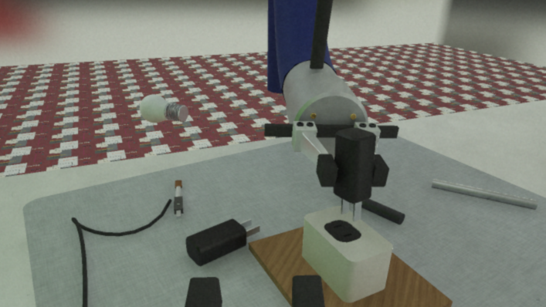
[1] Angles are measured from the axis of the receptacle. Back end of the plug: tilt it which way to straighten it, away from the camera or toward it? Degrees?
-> Toward the camera, 4°

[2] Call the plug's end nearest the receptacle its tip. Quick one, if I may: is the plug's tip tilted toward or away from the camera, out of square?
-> Toward

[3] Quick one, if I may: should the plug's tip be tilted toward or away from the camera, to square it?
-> Away

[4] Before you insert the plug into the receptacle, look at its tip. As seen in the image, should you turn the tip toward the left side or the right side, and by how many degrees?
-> The left side, 3 degrees

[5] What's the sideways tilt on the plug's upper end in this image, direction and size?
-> Left, 3°

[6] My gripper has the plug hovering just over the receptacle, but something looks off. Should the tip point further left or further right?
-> Further left.

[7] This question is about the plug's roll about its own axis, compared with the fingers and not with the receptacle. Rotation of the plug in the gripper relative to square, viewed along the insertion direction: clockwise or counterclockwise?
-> Counterclockwise

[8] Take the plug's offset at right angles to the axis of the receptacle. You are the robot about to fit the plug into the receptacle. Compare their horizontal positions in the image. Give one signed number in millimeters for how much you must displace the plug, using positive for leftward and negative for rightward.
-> +4.5 mm

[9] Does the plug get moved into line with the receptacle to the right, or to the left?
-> left
